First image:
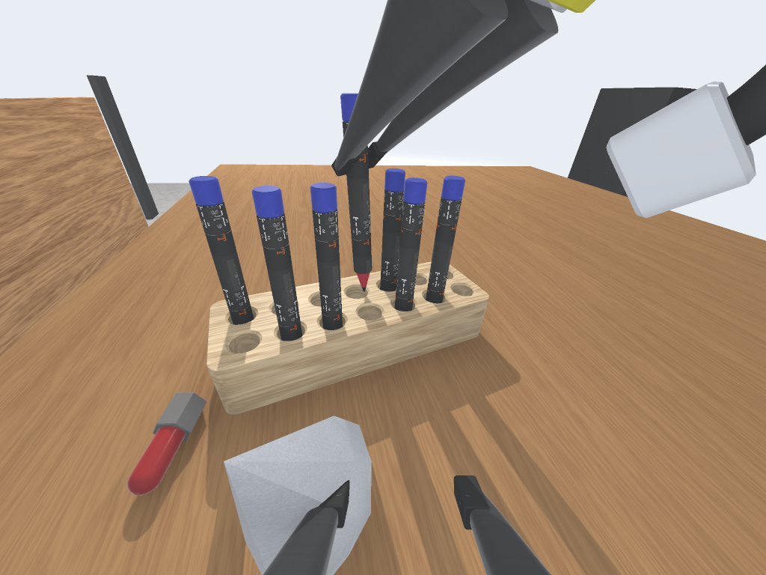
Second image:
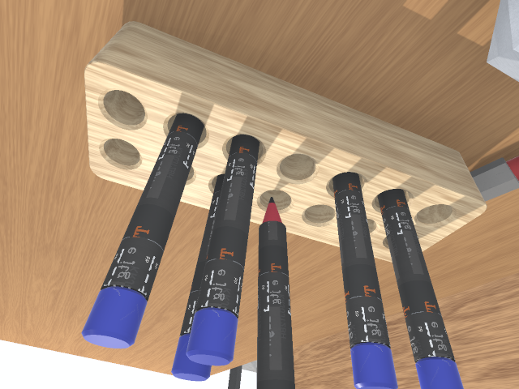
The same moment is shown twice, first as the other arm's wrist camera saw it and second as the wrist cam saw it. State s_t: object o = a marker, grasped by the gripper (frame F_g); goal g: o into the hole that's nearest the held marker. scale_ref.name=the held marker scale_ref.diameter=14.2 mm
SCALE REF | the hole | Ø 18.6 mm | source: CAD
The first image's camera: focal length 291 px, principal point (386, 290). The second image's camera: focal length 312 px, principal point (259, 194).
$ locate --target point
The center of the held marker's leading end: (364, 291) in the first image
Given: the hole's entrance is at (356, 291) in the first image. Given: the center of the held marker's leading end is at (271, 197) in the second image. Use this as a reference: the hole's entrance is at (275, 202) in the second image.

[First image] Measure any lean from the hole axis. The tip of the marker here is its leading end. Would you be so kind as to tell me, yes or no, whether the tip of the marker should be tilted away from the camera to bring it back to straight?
No
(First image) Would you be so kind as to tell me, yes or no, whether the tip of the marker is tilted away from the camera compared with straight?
Yes
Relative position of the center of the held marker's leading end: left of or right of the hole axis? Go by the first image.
right
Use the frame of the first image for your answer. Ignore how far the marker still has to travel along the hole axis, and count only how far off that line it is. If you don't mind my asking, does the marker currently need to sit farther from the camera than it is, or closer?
farther
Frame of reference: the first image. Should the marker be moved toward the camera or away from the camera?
away from the camera
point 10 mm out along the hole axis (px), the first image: (356, 281)
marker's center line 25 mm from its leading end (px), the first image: (362, 265)
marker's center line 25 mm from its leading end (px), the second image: (272, 235)
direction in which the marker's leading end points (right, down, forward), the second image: [0.01, -0.75, 0.66]
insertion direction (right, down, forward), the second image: [0.08, -0.75, 0.66]
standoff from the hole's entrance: 2 mm
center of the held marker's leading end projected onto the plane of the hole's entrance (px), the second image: (271, 194)
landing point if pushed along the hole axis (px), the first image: (364, 293)
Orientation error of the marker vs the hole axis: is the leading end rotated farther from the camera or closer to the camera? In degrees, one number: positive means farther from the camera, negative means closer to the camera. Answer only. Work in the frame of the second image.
0
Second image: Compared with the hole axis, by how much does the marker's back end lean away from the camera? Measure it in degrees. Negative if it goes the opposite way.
0
